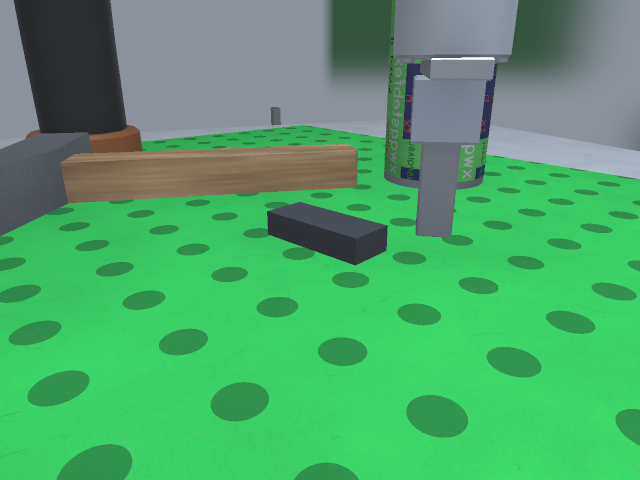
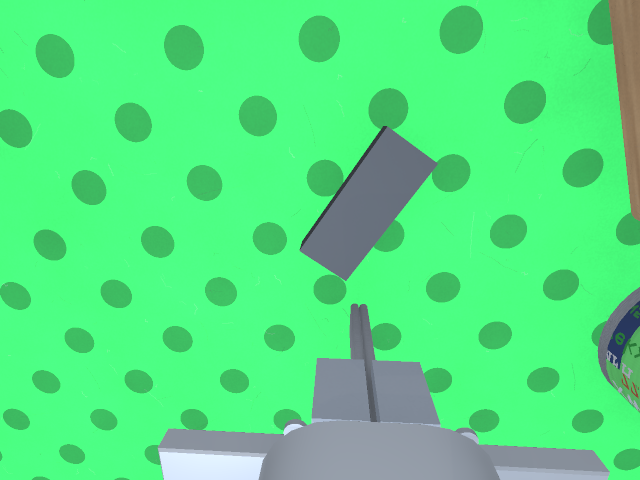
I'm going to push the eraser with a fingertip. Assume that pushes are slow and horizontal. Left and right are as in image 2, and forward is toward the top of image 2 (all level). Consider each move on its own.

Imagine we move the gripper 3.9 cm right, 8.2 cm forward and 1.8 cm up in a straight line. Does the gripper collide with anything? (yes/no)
no

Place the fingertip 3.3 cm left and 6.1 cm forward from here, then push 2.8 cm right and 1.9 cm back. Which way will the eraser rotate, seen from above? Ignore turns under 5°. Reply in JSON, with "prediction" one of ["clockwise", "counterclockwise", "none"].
{"prediction": "counterclockwise"}

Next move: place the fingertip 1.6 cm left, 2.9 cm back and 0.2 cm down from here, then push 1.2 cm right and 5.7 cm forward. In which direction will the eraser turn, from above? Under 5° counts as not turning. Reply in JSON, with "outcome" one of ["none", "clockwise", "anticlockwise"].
{"outcome": "none"}

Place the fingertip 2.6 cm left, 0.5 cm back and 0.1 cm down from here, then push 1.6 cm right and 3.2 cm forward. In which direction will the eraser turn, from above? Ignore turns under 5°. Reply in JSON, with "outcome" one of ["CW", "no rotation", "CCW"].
{"outcome": "no rotation"}

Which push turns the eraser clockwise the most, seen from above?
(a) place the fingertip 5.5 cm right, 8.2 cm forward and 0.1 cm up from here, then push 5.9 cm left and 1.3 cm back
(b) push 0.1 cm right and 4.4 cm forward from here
(b)

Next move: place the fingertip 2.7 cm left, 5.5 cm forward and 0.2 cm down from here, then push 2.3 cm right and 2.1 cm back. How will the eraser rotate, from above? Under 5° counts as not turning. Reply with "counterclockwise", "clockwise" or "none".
counterclockwise

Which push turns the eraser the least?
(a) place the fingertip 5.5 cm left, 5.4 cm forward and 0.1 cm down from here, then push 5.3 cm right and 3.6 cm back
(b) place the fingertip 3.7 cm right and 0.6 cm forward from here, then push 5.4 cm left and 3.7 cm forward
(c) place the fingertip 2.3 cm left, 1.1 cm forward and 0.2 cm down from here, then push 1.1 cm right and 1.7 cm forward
(c)

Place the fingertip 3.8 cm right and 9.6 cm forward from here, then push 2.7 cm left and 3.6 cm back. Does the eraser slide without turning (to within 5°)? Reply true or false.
true

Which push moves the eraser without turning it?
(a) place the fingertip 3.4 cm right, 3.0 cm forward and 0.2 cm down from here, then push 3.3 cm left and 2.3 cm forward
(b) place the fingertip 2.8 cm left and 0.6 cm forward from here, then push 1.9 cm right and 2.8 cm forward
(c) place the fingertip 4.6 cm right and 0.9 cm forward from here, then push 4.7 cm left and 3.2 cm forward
(b)

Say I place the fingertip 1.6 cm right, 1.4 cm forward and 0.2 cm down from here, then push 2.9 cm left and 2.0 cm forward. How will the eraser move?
It slides, and turns clockwise by about 35° (seen from above).

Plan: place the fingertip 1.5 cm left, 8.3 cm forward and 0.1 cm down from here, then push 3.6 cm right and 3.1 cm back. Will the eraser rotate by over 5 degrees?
Yes

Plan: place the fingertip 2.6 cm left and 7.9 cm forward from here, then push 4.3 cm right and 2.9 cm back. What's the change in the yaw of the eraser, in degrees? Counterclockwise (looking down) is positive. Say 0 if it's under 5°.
-49

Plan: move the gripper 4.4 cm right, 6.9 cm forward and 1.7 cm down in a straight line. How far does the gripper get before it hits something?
About 3.1 cm
